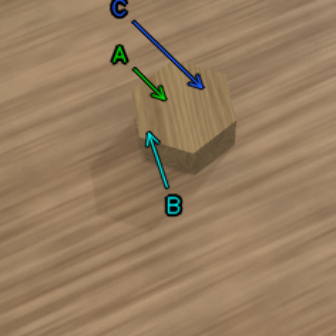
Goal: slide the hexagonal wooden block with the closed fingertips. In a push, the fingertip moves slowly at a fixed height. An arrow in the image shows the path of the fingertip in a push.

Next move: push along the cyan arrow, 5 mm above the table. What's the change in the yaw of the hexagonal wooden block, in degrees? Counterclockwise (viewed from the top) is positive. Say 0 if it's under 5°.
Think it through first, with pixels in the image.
The push goes from (167, 187) to (149, 133).
In the image, it goes mostly up.
The center of mass is at (184, 118). Projected to the push's height, it's at (185, 125).
The push's line passes left of the center of mass.
Pushing up, left of the center of mass, turns it clockwise.
Answer: -31
